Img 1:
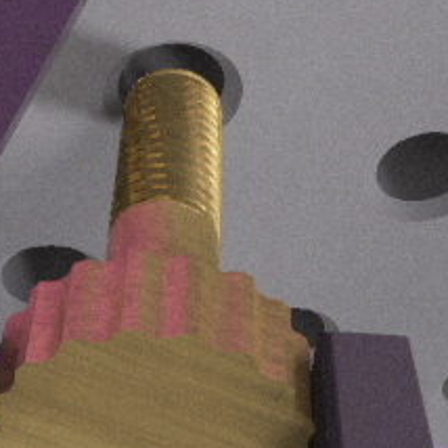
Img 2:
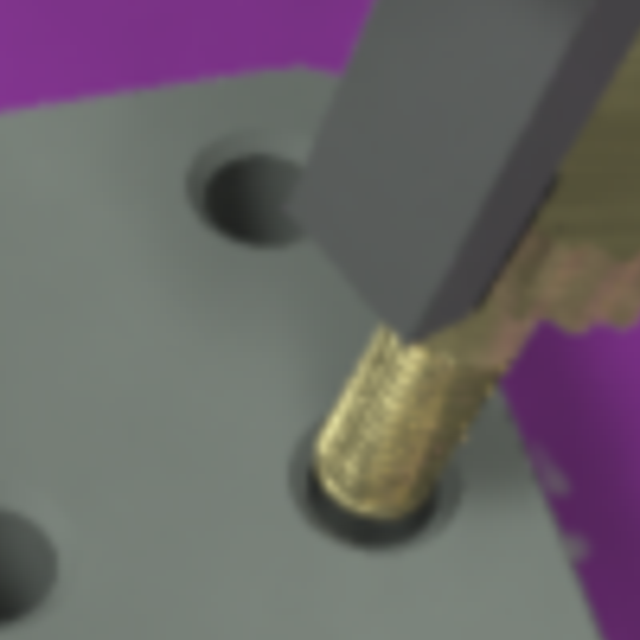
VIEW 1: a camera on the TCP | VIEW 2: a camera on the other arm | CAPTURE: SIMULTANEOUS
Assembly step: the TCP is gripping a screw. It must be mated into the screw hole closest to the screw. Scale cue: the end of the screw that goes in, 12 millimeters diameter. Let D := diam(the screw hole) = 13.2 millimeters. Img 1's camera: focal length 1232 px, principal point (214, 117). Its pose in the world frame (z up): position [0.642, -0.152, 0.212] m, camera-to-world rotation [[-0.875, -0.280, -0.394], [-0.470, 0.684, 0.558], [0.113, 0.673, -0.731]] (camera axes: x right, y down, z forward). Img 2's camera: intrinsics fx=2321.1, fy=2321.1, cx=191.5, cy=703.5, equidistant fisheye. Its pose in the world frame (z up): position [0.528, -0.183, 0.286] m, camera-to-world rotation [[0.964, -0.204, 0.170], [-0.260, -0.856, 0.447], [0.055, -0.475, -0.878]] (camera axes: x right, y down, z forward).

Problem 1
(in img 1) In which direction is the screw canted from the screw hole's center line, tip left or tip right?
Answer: Right
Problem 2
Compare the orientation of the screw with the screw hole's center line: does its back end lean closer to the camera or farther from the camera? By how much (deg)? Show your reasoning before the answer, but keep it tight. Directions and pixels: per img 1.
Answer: If it were straight, the screw would be seen about 42° from end-on
It's seen about 33° from end-on
Its back end leans 42 - 33 = 9° closer to the camera, so its tip points farther from the camera
So: Closer, 9°
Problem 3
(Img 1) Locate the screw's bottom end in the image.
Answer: (173, 107)
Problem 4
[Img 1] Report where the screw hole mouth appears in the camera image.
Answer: (172, 95)
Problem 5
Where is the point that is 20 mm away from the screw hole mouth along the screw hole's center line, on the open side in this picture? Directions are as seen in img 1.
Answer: (188, 215)
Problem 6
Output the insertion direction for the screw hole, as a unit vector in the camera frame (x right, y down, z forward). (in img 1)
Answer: [-0.11, -0.67, 0.73]
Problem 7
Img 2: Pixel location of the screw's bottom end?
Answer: (371, 466)
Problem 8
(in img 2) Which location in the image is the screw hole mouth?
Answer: (375, 479)
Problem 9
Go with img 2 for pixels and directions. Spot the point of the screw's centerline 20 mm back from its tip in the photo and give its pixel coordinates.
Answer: (441, 352)
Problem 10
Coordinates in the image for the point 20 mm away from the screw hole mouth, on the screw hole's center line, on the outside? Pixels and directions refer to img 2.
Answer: (402, 356)
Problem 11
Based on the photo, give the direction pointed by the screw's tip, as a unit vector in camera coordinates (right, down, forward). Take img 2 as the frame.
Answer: [-0.25, 0.43, 0.87]
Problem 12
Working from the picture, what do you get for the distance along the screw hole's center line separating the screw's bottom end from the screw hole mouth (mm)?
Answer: 1.2 mm
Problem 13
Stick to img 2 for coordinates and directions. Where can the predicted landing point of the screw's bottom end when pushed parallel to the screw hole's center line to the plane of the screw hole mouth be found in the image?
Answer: (370, 473)
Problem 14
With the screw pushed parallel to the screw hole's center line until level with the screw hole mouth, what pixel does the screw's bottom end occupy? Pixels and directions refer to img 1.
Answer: (172, 100)
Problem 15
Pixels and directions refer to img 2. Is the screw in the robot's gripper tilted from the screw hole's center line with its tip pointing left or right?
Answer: Left
